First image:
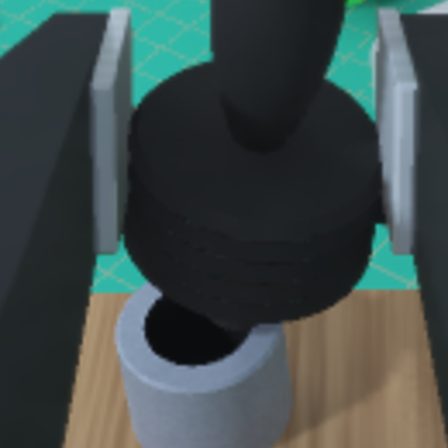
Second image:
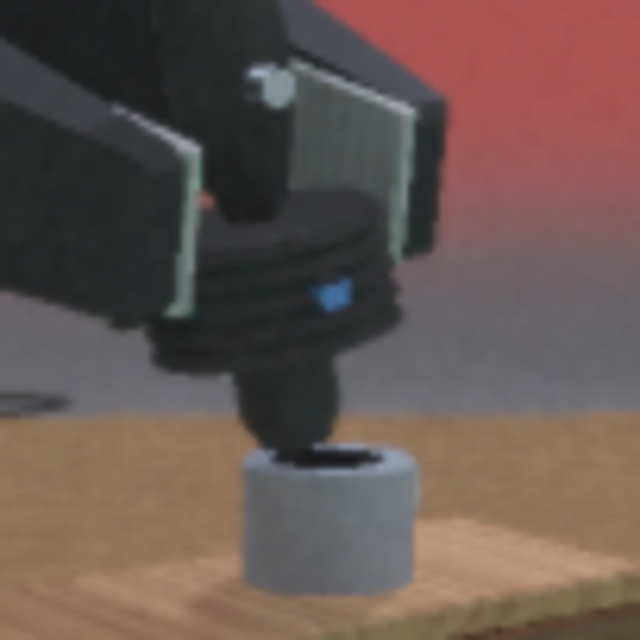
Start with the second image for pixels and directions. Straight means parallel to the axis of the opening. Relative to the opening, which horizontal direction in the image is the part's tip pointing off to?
Right

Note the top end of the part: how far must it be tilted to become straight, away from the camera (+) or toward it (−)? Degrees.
7°

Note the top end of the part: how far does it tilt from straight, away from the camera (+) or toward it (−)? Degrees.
-7°

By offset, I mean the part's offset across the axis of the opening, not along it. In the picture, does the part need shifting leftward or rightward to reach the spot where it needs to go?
It needs shifting rightward.

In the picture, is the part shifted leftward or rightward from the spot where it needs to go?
It's shifted leftward.

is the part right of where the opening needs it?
no

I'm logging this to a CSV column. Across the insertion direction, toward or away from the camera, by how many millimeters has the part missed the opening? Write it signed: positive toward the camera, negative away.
3

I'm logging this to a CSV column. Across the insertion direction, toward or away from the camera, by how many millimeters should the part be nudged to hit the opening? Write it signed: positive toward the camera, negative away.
-3
